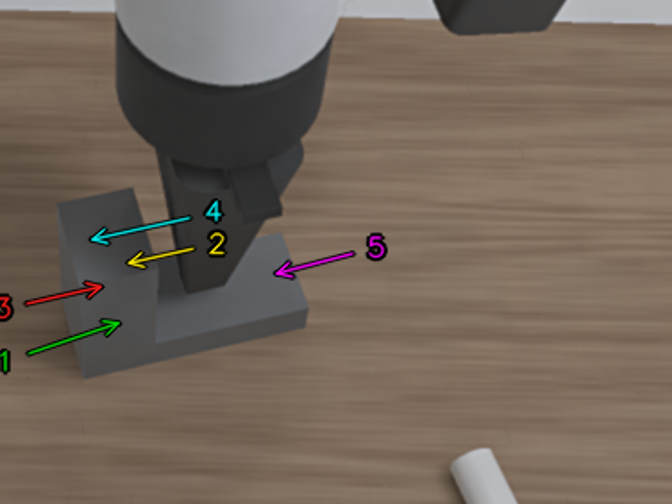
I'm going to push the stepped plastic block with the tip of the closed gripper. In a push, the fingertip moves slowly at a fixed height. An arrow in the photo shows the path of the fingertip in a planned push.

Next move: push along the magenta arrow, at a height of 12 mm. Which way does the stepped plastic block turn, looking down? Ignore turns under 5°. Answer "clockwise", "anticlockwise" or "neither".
neither
